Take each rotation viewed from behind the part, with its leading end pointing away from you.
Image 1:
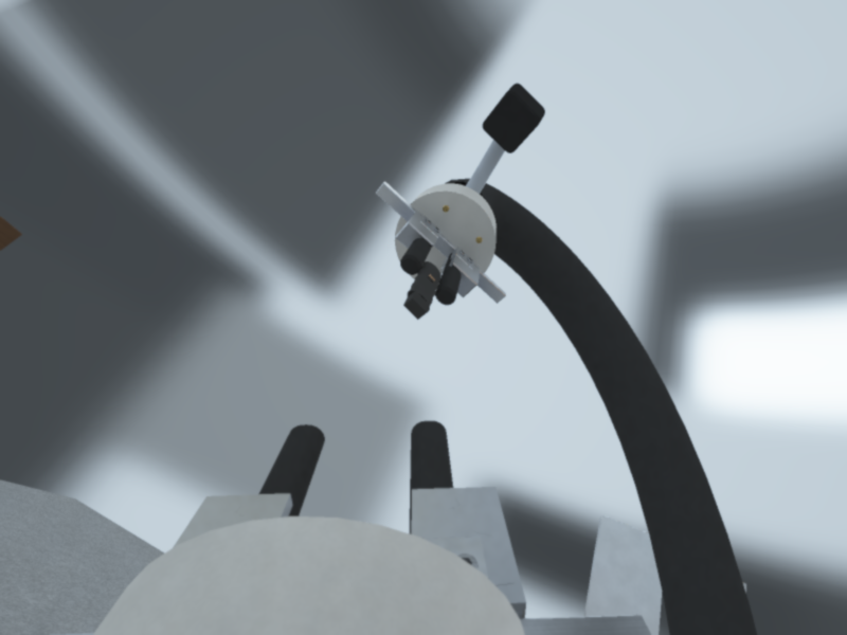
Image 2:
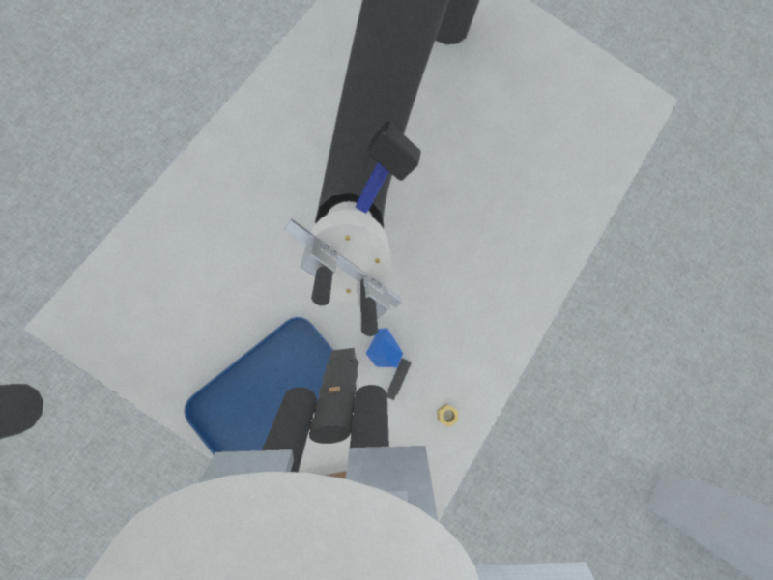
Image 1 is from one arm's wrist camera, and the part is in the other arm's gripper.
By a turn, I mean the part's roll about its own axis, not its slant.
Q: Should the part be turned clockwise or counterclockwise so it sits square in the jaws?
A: clockwise
